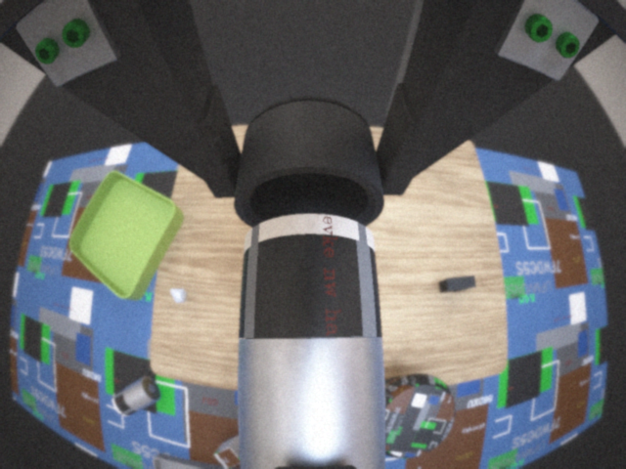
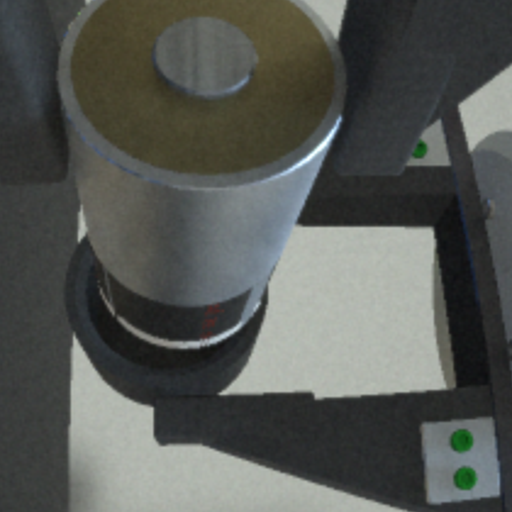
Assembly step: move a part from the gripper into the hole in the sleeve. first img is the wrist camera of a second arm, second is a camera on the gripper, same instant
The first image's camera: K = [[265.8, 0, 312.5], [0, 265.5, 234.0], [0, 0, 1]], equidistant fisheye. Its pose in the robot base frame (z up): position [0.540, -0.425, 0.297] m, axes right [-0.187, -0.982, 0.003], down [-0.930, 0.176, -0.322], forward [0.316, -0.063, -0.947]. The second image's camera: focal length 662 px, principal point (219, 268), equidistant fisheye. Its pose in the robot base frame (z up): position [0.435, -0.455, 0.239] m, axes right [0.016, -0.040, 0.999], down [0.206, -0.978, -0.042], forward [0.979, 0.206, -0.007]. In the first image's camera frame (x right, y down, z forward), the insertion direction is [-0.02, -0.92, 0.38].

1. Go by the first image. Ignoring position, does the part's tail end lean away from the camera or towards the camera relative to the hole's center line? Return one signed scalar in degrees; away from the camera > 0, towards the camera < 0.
-3
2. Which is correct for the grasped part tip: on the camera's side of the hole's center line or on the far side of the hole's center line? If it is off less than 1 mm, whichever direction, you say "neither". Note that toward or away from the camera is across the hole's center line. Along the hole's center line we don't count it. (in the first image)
Camera's side
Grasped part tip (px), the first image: (309, 244)
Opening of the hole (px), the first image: (309, 212)
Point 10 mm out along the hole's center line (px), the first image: (309, 244)
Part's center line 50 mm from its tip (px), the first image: (312, 444)
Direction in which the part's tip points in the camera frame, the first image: [-0.02, -0.91, 0.43]
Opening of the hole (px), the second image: (165, 286)
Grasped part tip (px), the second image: (182, 265)
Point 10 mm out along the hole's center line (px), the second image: (164, 269)
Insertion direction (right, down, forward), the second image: [-0.04, 0.37, 0.93]
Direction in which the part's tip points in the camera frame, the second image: [-0.09, 0.37, 0.92]
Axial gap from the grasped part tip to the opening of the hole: 11.2 mm
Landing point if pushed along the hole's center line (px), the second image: (182, 285)
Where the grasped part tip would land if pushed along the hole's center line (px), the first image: (308, 206)
